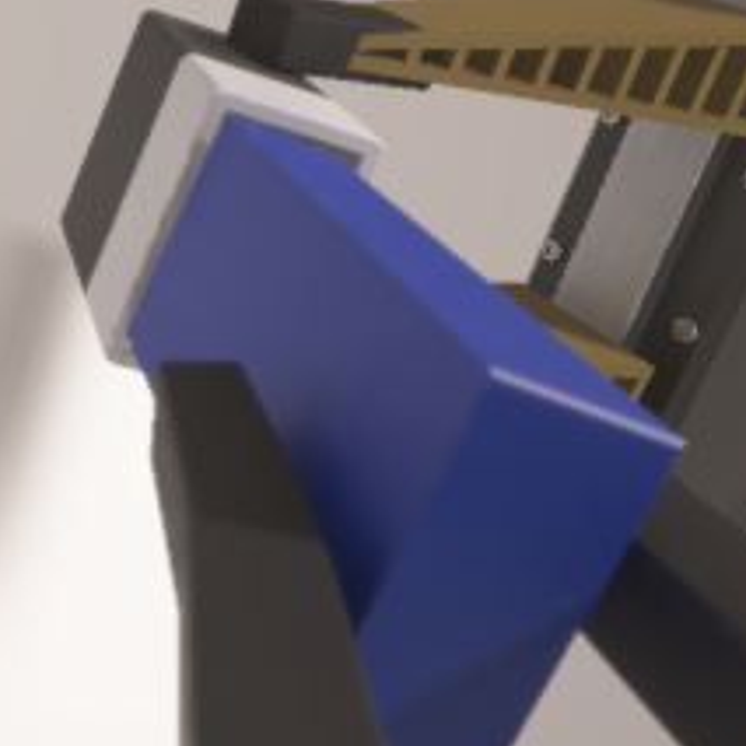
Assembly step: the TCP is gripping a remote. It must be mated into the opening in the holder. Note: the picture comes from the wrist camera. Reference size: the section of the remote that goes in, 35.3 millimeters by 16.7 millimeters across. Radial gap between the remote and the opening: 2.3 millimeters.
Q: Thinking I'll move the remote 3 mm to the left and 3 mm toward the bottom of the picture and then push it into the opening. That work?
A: Not yet. That move goes the wrong way. Tilt the remote's tail end 3° toward the bottom of the picture, pivoting on its tip. Turn it 3° anticlockwise, as seen from its tail end. Shift the remote 3 mm to the right and 3 mm toward the bottom of the picture. Then guide it straight in.

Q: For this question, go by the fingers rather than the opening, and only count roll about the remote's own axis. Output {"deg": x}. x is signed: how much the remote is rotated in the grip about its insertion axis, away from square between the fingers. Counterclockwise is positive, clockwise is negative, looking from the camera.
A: {"deg": -21}

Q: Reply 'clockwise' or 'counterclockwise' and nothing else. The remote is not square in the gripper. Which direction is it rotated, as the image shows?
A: clockwise

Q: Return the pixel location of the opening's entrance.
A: (241, 255)

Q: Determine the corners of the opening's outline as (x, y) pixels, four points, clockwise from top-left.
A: (226, 108), (365, 154), (255, 392), (123, 351)

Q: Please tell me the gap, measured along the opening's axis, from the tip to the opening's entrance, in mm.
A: 2

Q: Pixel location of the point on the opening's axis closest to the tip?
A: (246, 262)

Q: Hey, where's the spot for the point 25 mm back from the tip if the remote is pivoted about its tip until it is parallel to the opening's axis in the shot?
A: (280, 325)

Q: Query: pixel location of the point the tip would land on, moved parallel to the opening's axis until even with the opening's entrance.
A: (223, 237)

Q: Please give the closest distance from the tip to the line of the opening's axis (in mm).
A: 4
